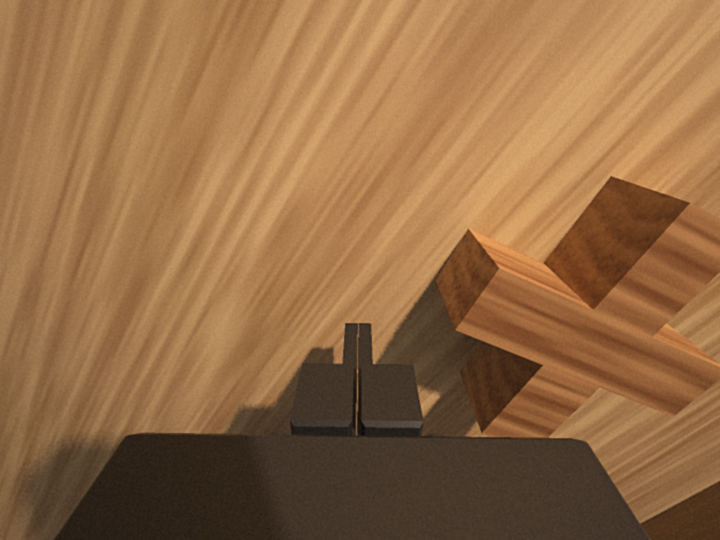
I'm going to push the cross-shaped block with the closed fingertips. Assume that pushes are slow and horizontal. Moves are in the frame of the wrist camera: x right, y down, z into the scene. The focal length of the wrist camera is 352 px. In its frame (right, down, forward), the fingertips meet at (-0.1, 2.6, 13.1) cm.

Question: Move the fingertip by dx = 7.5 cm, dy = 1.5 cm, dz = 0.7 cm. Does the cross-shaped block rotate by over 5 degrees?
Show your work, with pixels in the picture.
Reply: The push goes from (357, 340) to (547, 374).
In the picture, it goes mostly right.
The center of mass is at (569, 321). Projected to the push's height, it's at (572, 324).
The push's line passes below the center of mass.
Pushing right, below the center of mass, turns it counterclockwise.
Answer: Yes.
